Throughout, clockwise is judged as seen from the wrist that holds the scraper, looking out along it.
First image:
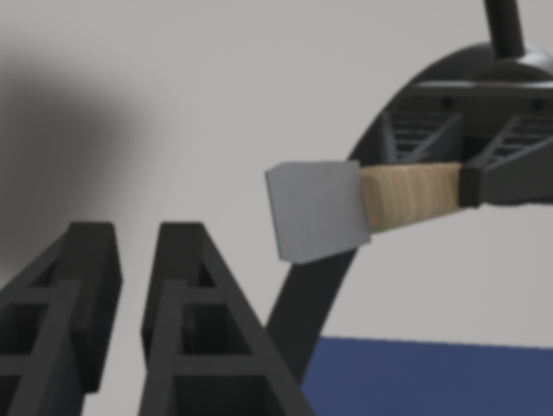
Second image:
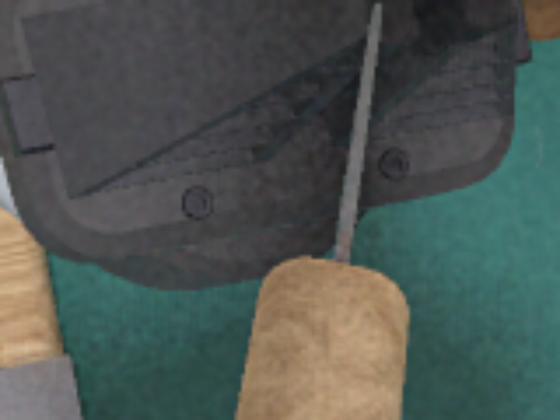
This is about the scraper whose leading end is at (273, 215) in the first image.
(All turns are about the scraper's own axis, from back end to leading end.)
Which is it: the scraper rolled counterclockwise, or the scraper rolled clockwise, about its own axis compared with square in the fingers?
clockwise

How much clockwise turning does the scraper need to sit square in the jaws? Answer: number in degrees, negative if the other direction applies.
-13.5
